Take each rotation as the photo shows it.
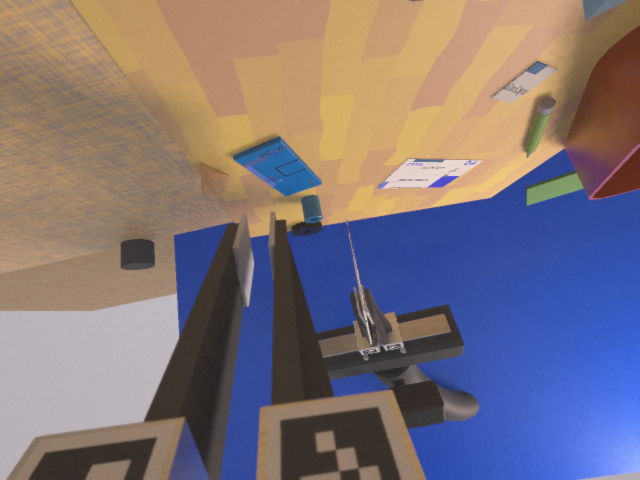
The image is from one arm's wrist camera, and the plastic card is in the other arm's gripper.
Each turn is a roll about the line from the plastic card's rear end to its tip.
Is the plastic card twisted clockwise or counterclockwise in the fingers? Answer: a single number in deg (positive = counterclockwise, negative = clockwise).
-2
